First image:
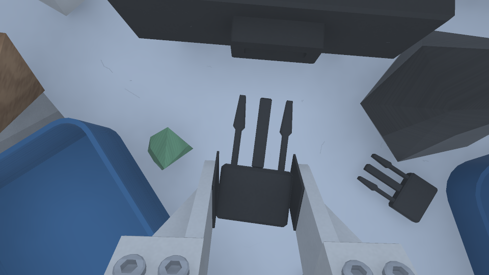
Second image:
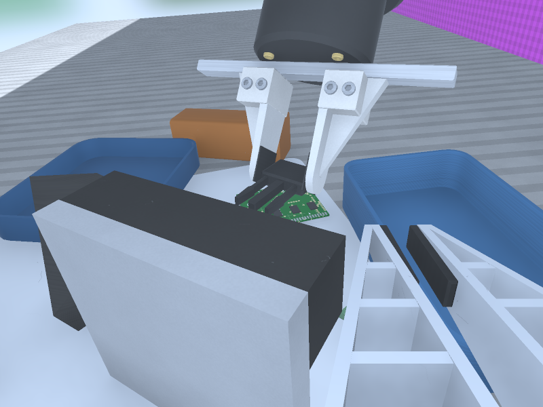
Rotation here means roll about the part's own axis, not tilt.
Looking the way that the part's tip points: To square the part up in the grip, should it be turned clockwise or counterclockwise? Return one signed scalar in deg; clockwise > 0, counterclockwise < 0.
5
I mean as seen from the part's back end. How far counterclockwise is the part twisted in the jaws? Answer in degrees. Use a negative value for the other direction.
5
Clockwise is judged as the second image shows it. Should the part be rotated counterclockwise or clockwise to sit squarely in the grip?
counterclockwise
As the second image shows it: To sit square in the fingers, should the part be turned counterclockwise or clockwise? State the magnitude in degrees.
counterclockwise, 5°
